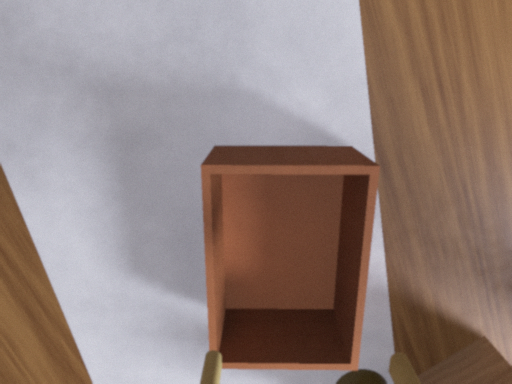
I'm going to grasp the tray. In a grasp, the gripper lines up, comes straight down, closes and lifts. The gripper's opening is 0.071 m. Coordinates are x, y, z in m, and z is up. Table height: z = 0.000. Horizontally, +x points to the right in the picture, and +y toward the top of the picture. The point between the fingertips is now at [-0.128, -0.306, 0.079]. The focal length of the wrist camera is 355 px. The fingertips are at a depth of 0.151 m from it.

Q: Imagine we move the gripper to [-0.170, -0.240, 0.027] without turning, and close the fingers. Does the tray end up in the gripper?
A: Yes.

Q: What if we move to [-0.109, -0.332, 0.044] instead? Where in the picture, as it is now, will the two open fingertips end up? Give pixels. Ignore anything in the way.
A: [264, 352] and [396, 353]

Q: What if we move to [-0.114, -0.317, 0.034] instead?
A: [256, 316] and [383, 317]

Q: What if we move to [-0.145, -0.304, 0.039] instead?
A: [199, 302] and [332, 303]

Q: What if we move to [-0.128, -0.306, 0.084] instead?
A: [220, 368] and [392, 370]

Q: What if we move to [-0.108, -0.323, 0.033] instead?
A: [267, 323] and [393, 325]

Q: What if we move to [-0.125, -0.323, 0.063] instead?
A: [232, 365] and [379, 367]

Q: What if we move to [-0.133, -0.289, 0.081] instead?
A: [207, 330] and [382, 332]
